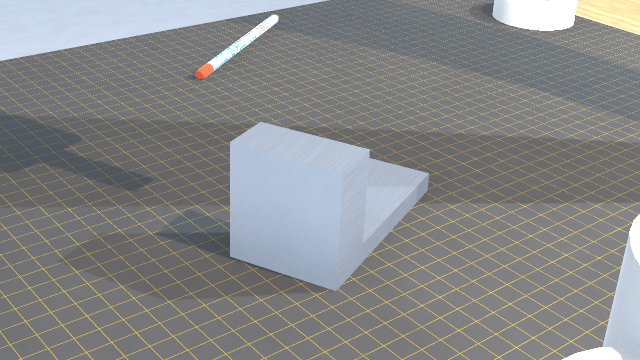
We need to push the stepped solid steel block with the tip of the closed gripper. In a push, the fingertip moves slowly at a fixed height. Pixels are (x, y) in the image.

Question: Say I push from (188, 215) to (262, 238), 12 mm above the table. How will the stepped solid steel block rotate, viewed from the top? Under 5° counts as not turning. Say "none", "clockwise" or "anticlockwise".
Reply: anticlockwise
